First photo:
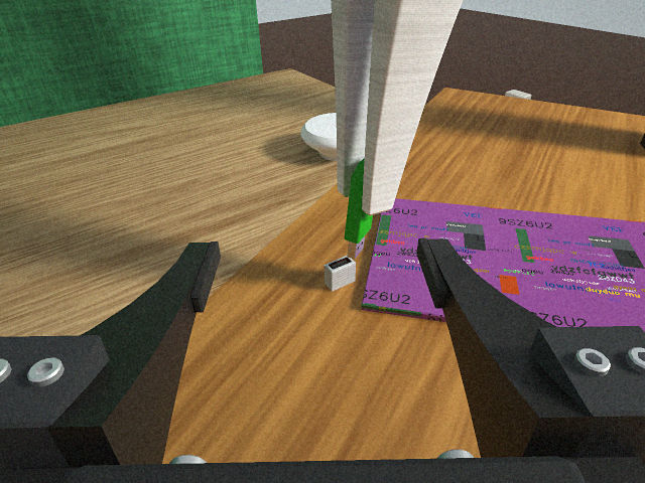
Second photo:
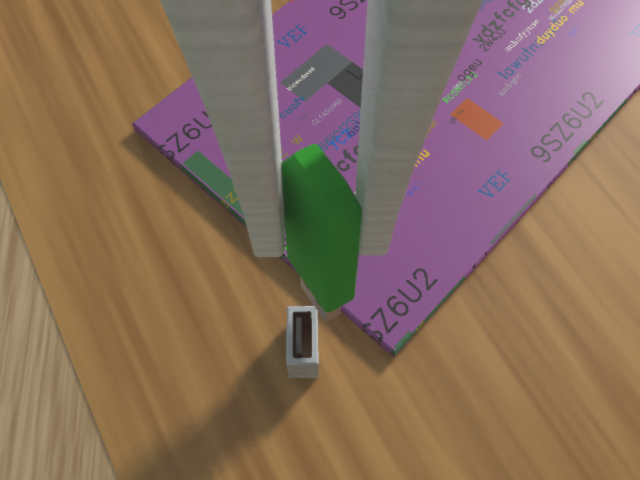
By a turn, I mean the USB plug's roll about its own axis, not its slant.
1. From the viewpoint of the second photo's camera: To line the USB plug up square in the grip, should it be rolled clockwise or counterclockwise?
Clockwise
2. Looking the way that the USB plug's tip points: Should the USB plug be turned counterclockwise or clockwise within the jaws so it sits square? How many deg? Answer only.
Clockwise, 31°
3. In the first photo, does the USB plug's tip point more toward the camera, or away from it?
Away
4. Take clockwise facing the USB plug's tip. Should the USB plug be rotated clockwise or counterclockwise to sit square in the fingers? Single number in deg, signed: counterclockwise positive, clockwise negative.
31
